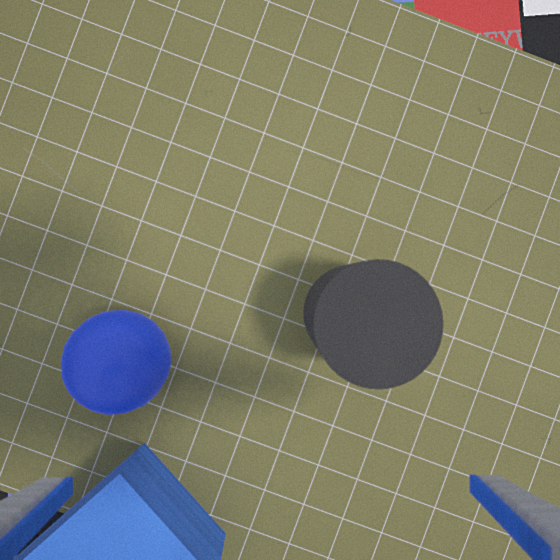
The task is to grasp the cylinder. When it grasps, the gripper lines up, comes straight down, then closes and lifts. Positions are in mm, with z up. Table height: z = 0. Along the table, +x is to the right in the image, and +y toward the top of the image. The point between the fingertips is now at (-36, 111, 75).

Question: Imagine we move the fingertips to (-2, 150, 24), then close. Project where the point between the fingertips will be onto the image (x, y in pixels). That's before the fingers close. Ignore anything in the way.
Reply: (369, 303)

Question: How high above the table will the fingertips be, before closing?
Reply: 24 mm

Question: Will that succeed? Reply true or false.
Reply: true

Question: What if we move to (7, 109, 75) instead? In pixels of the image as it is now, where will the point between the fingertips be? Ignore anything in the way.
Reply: (458, 491)

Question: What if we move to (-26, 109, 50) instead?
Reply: (307, 449)

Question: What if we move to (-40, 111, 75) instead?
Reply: (257, 484)

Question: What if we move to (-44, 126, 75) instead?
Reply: (236, 418)

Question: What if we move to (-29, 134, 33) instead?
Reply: (292, 352)

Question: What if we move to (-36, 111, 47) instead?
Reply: (272, 438)

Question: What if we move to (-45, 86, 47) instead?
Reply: (242, 520)

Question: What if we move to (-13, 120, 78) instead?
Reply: (376, 447)
